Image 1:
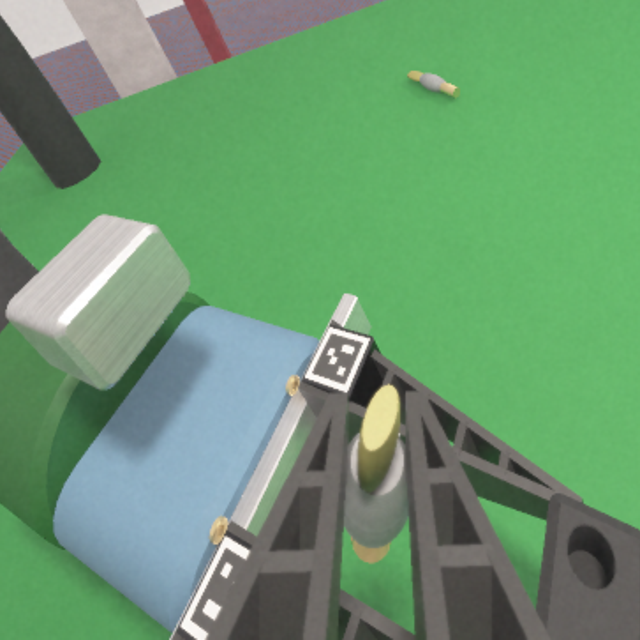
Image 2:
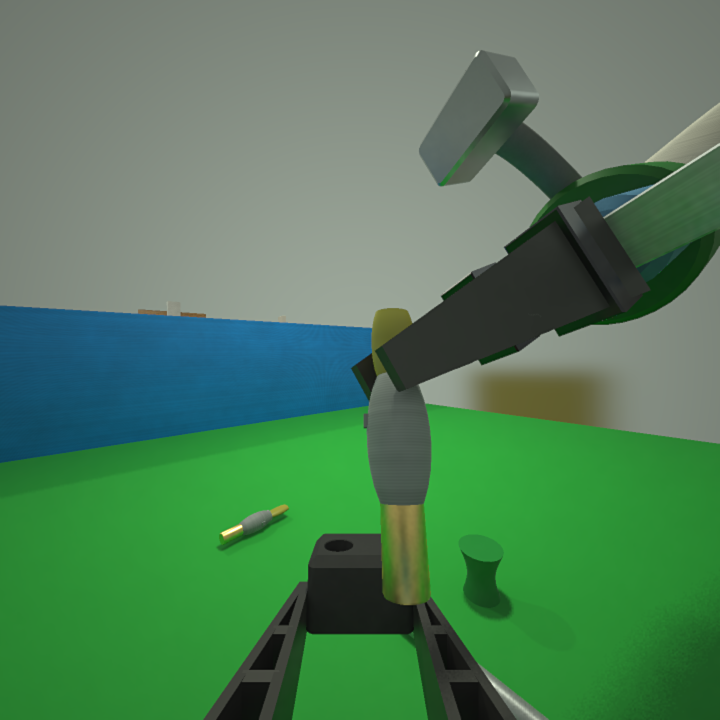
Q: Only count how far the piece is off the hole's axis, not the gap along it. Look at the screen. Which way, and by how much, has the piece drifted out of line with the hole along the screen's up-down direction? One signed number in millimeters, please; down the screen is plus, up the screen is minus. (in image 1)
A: -3 mm

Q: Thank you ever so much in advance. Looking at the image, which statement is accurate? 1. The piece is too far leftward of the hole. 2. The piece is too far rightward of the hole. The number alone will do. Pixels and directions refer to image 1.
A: 1

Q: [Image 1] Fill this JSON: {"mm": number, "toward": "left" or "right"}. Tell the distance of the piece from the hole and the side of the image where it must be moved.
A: {"mm": 44, "toward": "right"}

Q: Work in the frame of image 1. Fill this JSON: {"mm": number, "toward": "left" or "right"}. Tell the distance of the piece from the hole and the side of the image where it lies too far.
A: {"mm": 44, "toward": "left"}

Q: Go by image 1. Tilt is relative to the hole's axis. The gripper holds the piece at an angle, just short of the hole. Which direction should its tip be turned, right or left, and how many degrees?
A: Right, 9.1 degrees

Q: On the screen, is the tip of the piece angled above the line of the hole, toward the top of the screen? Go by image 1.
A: Yes
